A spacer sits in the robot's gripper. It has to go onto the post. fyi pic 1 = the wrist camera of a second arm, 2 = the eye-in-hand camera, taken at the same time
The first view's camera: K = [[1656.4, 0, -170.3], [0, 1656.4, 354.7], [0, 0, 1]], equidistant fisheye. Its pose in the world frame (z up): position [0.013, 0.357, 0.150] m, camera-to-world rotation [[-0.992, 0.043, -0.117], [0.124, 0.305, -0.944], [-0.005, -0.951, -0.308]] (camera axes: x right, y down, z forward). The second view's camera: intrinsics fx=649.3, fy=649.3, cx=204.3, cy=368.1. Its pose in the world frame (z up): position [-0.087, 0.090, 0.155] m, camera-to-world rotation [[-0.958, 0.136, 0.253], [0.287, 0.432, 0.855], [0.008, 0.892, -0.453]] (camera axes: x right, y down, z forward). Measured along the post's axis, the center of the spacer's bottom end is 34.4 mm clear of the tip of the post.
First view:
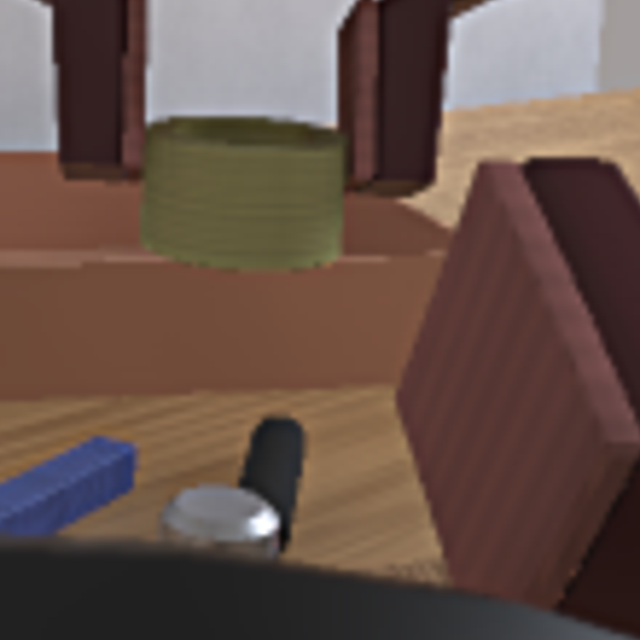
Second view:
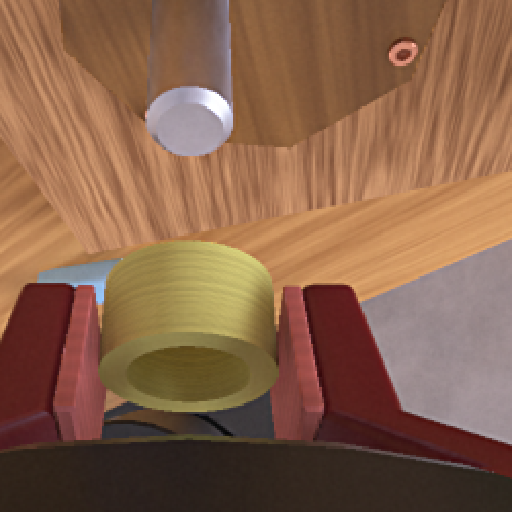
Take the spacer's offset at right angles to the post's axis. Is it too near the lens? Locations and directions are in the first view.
No
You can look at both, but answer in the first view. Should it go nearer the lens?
Yes
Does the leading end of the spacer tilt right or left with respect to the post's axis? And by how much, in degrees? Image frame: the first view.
right, 0.2 degrees
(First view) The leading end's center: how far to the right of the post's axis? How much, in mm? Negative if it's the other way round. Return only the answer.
0.0
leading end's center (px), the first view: [240, 246]
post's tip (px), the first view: [220, 503]
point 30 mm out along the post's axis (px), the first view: [237, 282]
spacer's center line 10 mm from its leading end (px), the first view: [244, 167]
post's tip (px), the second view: [189, 130]
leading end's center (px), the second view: [189, 291]
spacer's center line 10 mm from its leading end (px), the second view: [189, 349]
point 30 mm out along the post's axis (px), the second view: [189, 270]
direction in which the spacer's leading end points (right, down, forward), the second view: [0.00, -0.89, 0.45]
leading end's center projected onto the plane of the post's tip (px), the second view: [190, 127]
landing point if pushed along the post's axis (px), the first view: [221, 501]
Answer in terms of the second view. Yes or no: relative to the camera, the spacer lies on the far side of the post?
No
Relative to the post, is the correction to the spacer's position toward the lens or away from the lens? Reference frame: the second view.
Away from the lens
